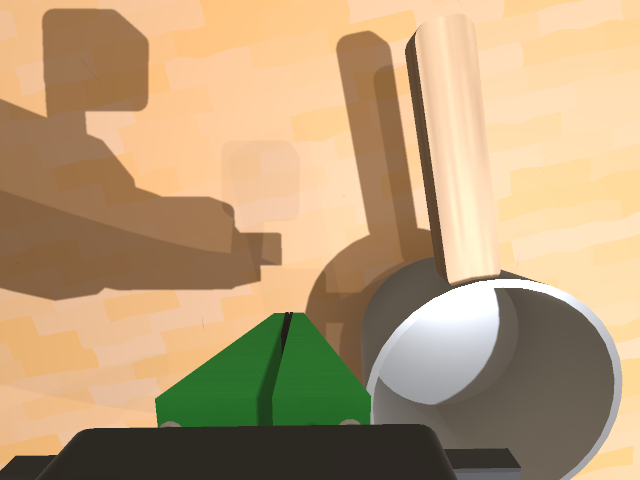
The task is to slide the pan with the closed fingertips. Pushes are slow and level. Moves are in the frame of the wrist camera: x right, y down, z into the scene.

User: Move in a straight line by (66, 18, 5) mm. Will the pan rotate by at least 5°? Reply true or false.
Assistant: false
